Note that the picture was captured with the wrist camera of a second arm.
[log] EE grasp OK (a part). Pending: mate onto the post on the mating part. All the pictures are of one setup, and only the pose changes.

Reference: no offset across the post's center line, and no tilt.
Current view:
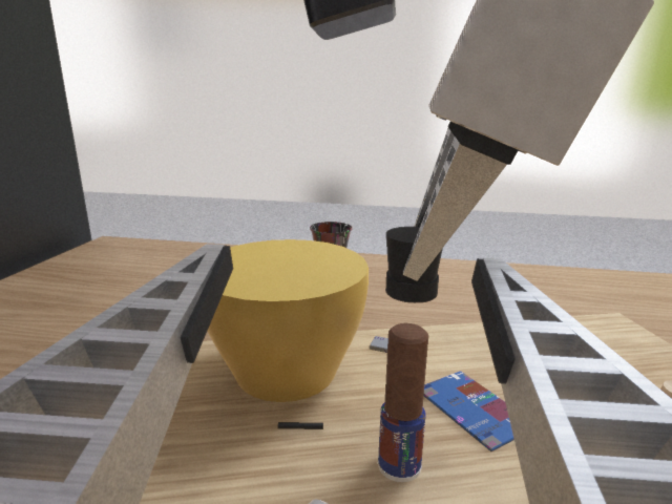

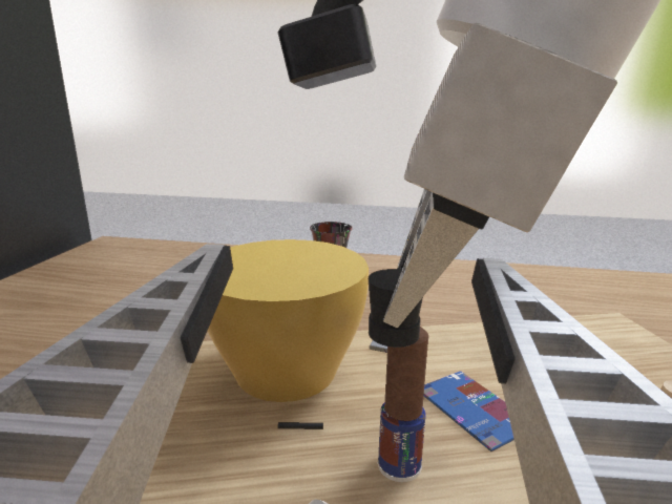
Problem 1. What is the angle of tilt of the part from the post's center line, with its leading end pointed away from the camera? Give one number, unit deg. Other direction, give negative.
0
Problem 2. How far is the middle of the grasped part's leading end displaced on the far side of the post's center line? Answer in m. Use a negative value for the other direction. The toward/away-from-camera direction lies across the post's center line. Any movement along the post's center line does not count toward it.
-0.0055
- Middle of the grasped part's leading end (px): (393, 334)
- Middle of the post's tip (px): (408, 331)

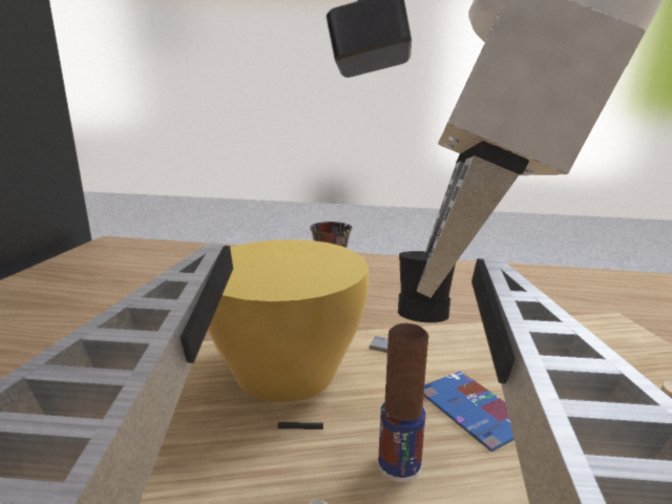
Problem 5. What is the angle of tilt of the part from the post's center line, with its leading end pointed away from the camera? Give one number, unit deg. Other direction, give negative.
-9
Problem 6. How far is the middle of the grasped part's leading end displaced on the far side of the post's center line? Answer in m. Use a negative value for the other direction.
-0.0002
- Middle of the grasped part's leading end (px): (423, 314)
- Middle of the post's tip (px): (408, 331)

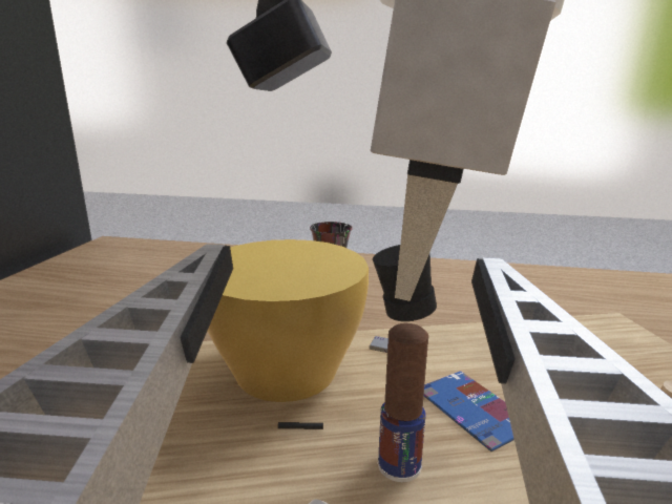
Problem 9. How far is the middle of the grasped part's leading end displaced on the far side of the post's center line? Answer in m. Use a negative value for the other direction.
0.0000
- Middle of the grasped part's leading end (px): (411, 309)
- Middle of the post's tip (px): (408, 331)

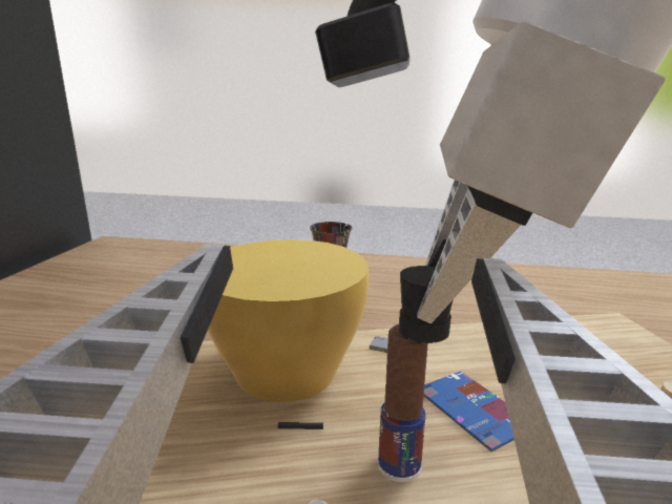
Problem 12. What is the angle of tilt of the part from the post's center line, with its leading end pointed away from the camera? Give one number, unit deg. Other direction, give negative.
-1
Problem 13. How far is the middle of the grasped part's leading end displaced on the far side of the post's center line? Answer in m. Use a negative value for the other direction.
-0.0002
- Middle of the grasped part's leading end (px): (423, 330)
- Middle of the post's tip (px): (408, 331)

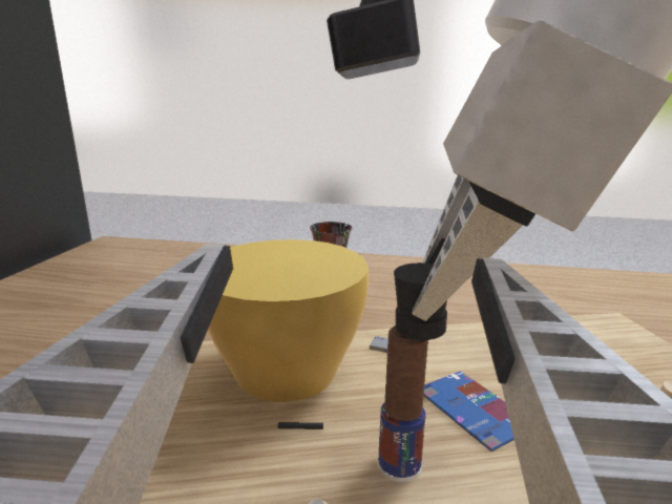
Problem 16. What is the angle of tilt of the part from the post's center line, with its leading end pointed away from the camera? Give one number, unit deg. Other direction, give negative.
1
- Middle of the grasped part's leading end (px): (420, 327)
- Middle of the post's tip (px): (408, 331)
